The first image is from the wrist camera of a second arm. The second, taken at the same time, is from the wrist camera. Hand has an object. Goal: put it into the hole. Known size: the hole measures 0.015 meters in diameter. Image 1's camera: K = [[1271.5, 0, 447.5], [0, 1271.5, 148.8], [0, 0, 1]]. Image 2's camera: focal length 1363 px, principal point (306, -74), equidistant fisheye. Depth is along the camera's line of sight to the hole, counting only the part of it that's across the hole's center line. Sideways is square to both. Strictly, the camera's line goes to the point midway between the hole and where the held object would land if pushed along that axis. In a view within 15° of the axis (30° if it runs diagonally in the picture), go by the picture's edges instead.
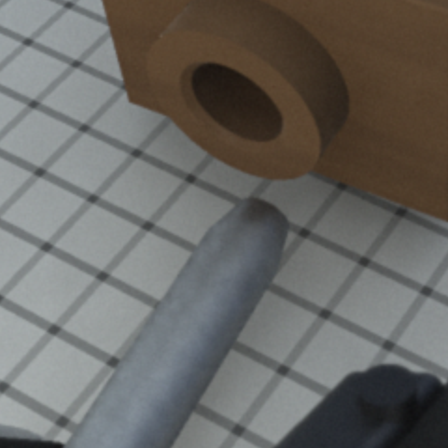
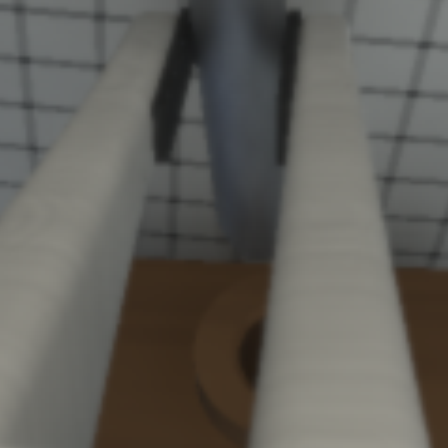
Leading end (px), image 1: (264, 216)
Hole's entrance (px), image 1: (232, 108)
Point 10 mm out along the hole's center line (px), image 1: (194, 157)
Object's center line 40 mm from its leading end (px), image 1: (120, 443)
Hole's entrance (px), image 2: (289, 351)
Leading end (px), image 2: (258, 237)
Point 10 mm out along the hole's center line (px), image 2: (290, 320)
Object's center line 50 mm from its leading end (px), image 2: (239, 21)
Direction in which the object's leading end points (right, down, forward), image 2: [0.02, 0.71, 0.70]
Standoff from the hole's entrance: 4 mm
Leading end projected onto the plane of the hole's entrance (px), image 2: (258, 249)
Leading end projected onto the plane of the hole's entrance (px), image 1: (277, 198)

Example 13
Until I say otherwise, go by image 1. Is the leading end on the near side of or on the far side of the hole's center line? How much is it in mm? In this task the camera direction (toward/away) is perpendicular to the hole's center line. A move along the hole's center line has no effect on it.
Far side, 13 mm

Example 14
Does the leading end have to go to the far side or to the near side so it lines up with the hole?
Near side

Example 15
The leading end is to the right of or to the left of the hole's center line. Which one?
Right

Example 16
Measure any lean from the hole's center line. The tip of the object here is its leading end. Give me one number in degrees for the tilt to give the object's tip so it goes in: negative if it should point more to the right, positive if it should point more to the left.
-3°

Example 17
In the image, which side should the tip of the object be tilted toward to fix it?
Right
